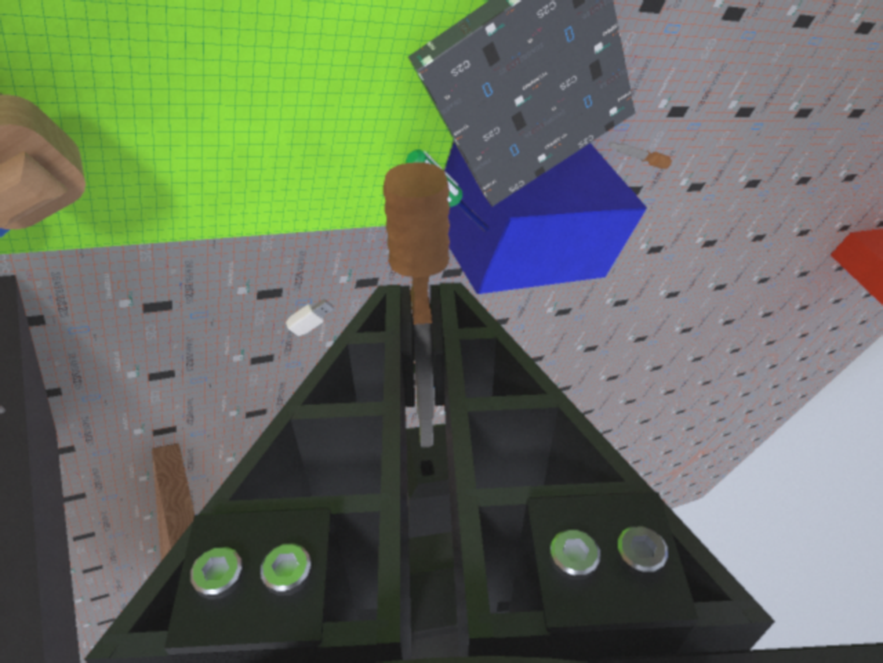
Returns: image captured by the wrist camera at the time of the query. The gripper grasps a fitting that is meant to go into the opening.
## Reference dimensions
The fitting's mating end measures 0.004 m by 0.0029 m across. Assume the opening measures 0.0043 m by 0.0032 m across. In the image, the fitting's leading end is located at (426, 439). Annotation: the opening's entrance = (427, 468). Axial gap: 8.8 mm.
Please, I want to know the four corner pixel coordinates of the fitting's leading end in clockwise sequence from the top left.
(419, 433), (431, 432), (433, 446), (420, 447)

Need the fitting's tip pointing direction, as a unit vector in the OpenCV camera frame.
[0.01, 0.70, 0.72]

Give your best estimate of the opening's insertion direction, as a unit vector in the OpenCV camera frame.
[-0.05, 0.69, 0.72]

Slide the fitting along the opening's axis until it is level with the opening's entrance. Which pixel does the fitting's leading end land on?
(425, 460)

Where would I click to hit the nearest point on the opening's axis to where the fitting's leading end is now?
(428, 447)

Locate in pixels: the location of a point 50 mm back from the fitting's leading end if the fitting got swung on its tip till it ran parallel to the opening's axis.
(435, 279)

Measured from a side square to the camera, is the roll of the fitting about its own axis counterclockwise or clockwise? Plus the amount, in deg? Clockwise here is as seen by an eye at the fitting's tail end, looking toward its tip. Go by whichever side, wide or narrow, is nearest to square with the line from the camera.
Counterclockwise, 3°

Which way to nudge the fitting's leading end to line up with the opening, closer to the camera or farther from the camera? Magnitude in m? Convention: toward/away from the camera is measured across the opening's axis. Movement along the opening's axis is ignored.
Closer, 0.002 m

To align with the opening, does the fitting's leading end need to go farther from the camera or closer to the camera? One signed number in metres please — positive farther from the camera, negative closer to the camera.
-0.002

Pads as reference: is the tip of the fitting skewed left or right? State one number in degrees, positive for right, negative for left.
0

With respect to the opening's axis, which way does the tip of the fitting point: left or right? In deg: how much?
Right, 3°

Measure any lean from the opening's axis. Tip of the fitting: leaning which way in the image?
Right

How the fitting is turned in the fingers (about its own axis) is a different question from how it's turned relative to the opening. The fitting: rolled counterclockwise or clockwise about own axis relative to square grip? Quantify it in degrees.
Counterclockwise, 3°

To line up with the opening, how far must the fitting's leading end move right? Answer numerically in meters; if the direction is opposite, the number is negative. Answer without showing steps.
0.001

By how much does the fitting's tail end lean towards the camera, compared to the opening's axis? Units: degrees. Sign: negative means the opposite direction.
0
